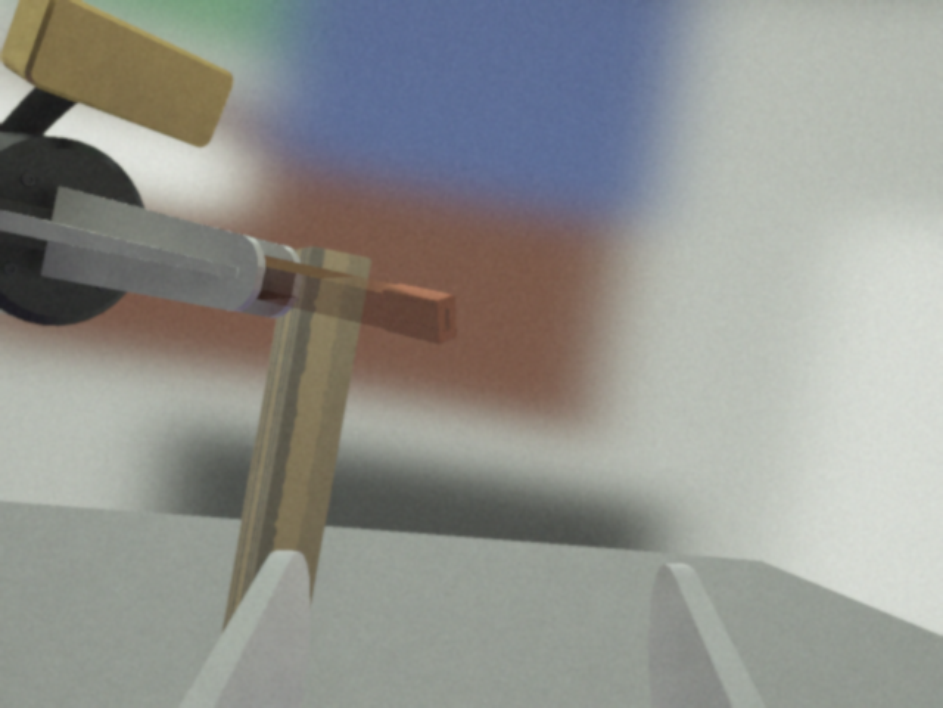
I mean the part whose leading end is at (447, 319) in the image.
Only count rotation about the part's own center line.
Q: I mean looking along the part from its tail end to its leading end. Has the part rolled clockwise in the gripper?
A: yes
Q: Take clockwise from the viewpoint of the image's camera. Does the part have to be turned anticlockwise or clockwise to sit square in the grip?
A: clockwise
